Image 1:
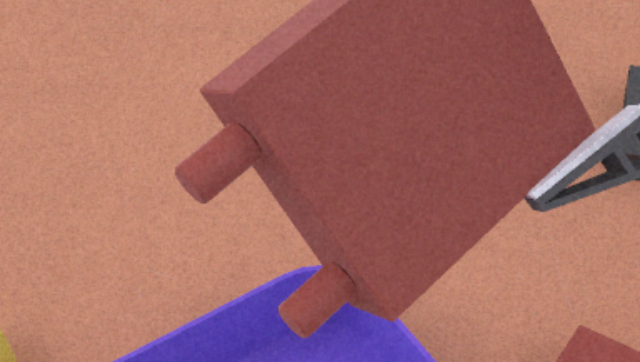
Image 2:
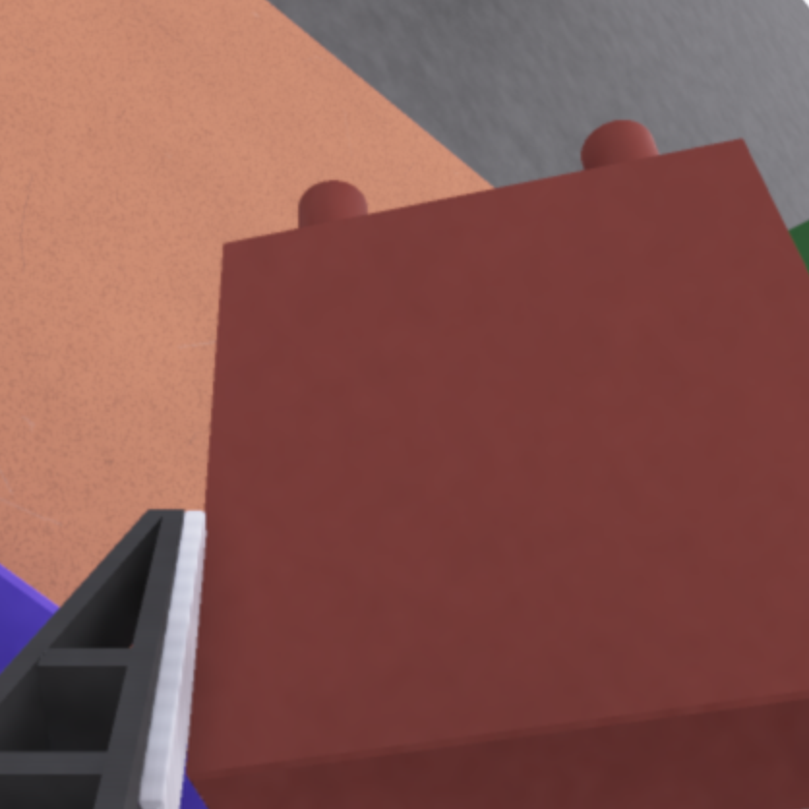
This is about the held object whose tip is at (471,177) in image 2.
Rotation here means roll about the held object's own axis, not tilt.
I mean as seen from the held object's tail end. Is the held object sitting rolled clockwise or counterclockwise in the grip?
counterclockwise
